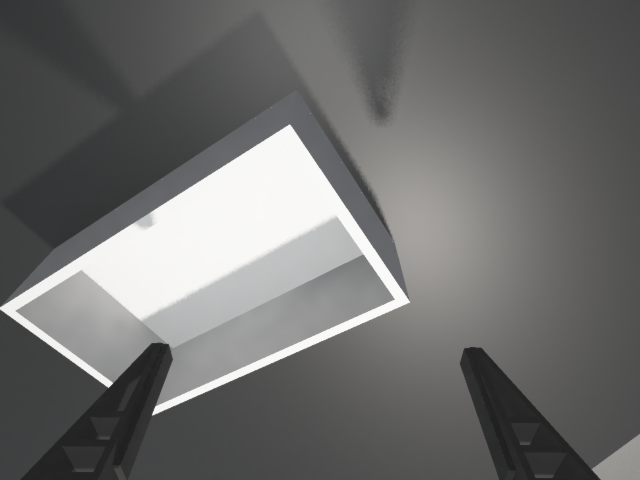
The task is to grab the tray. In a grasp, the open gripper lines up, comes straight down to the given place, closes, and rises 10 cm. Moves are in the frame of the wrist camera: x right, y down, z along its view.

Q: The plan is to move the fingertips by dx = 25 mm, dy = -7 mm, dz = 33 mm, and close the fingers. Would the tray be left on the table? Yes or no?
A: Yes

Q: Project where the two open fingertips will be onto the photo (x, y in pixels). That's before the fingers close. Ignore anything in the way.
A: (274, 308) and (502, 311)

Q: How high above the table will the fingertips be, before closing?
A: 43 mm
